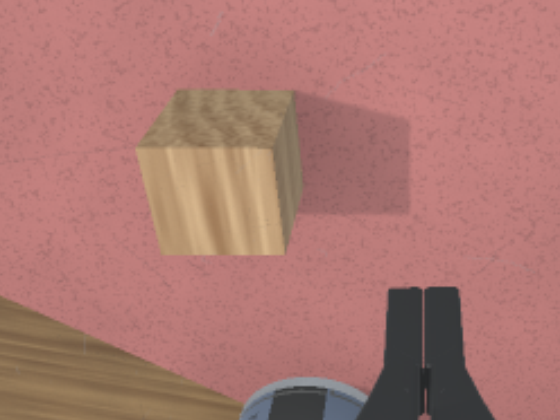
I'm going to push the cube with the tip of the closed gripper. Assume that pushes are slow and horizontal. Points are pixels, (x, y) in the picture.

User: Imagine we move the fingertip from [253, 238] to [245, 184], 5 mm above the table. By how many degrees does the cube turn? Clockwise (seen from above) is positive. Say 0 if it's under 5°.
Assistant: 0
